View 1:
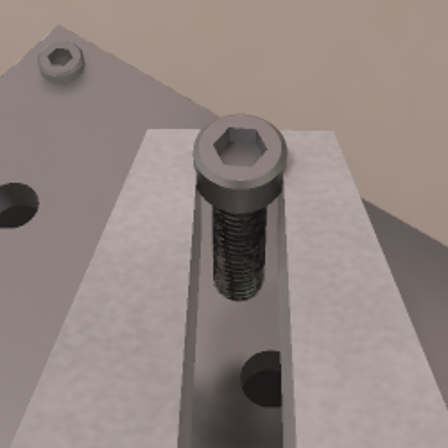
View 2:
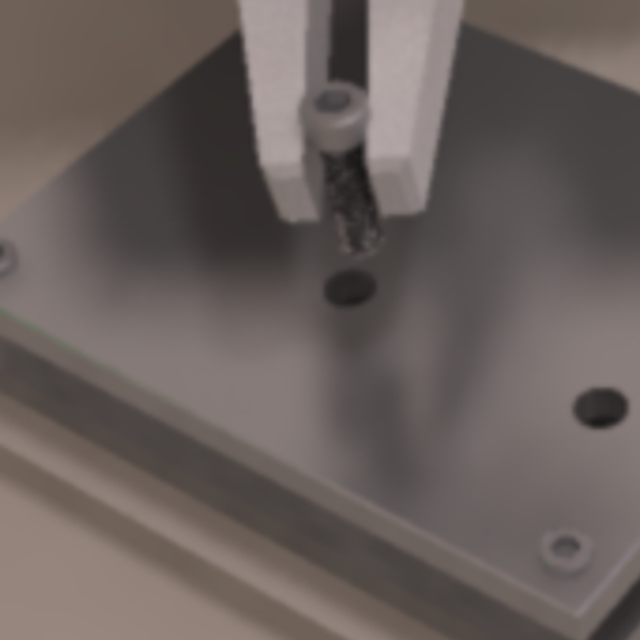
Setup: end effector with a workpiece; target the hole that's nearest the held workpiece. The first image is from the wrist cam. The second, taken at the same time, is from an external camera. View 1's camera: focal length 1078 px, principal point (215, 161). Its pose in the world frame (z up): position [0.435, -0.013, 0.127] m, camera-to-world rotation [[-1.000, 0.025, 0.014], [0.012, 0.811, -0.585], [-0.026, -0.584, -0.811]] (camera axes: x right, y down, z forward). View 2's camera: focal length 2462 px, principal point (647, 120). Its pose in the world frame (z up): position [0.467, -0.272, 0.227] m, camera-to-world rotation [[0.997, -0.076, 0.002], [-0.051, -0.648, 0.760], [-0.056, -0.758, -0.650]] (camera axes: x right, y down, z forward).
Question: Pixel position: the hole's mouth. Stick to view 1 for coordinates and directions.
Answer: (270, 378)
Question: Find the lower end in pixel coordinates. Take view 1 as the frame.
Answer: (238, 280)
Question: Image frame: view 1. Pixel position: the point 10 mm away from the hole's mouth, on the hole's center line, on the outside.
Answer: (272, 335)
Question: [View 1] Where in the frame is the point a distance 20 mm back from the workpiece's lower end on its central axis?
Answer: (240, 158)
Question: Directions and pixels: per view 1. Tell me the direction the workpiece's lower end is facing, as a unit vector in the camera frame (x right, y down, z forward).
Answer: [0.01, 0.60, 0.80]
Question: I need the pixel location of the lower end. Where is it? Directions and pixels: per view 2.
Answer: (361, 243)
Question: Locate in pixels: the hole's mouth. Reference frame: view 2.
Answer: (349, 288)
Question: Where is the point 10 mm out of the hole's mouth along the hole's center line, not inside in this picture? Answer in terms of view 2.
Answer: (338, 227)
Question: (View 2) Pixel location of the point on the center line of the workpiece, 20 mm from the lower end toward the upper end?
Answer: (334, 112)
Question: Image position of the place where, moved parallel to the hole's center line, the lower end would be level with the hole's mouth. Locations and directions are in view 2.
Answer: (374, 316)
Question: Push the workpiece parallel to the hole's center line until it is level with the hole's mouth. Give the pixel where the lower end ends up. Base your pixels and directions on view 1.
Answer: (239, 335)
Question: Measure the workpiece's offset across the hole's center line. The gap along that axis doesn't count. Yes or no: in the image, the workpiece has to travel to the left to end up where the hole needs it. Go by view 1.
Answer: No
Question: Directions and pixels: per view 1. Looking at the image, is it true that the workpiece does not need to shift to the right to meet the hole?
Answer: No
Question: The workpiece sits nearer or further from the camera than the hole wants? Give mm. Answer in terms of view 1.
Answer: Further, 4.9 mm.
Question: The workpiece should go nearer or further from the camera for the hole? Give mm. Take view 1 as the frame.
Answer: Nearer, 4.9 mm.
